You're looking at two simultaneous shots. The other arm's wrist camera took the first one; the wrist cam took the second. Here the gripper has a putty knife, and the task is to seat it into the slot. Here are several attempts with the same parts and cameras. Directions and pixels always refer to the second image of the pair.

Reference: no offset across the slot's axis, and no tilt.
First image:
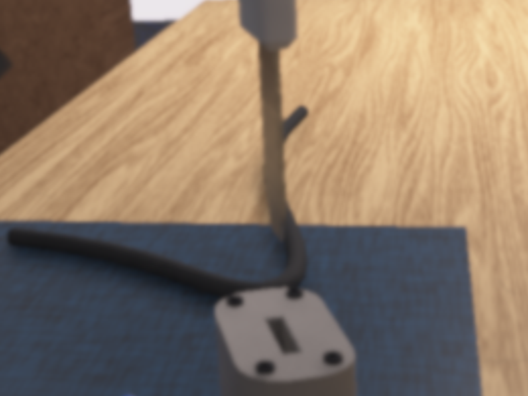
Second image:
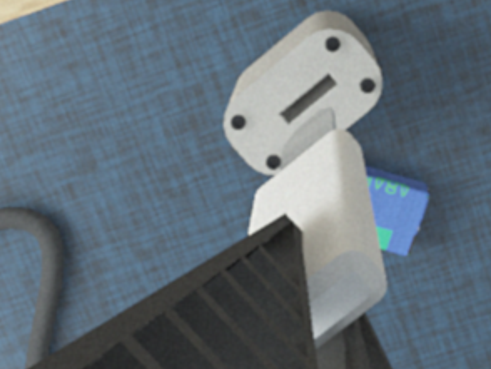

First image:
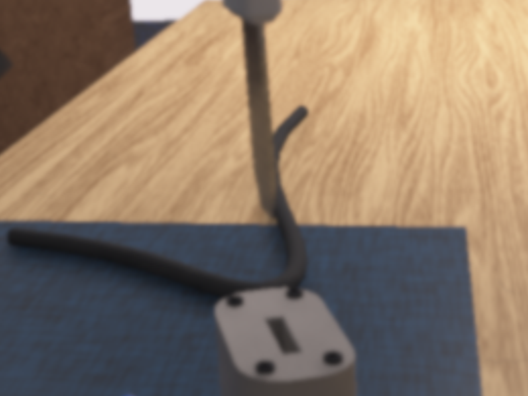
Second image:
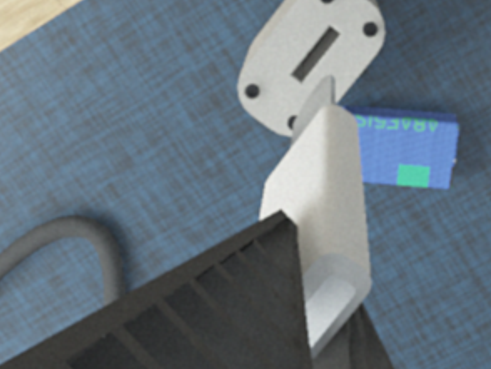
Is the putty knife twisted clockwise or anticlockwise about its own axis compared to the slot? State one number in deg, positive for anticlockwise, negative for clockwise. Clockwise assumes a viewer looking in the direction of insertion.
2.3

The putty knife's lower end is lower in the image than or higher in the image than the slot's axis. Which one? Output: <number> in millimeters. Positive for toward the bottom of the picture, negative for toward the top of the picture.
2.7

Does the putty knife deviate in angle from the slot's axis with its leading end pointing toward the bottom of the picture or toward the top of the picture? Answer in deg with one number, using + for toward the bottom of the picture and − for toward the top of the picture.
-2.4

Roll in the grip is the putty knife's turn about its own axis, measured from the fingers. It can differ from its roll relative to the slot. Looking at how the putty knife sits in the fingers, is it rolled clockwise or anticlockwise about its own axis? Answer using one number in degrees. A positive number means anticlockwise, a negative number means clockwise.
14.3
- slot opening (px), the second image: (316, 54)
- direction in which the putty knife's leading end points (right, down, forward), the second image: [0.03, -0.30, 0.95]
